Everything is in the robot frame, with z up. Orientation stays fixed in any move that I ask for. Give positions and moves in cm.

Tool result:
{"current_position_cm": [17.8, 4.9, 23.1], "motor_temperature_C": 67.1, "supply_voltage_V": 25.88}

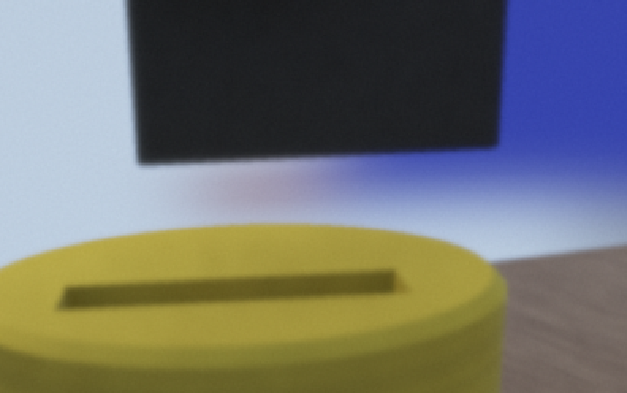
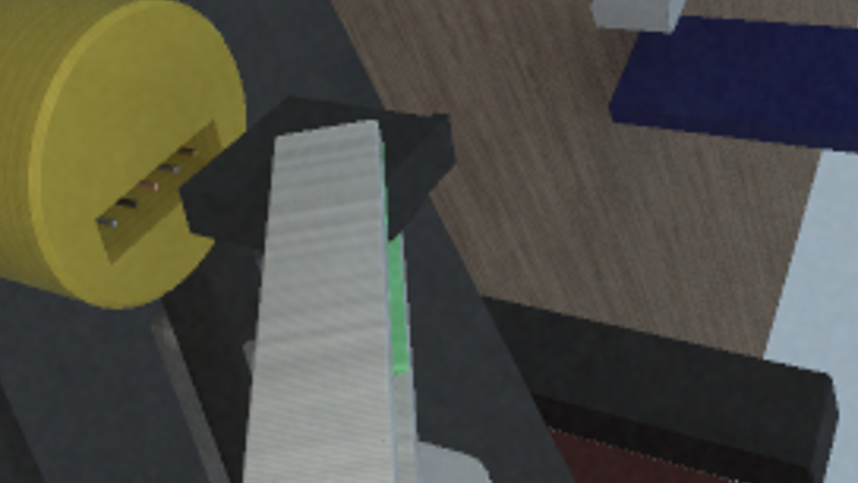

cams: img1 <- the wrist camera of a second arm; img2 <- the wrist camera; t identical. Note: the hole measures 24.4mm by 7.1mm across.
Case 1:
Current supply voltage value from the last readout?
25.88 V

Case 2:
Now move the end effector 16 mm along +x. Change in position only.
[1.6, 0.0, 0.0]
